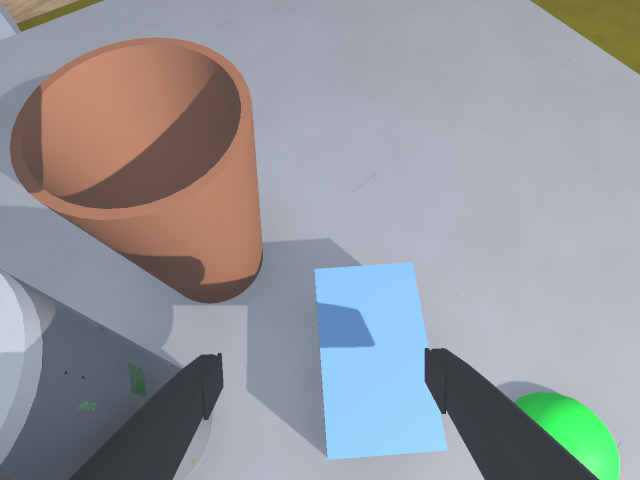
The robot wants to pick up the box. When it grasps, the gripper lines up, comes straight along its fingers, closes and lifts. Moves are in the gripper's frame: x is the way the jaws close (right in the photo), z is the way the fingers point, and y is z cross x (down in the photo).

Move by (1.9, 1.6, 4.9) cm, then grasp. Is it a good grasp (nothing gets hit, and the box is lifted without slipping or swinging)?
Yes.

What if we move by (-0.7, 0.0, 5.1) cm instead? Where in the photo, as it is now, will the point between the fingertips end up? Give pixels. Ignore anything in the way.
(305, 316)

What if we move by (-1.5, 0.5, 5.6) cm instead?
(290, 323)

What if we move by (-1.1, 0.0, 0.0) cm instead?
(291, 367)

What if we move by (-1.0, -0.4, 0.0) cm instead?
(292, 356)

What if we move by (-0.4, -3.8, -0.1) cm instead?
(308, 253)

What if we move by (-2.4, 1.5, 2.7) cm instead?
(262, 373)
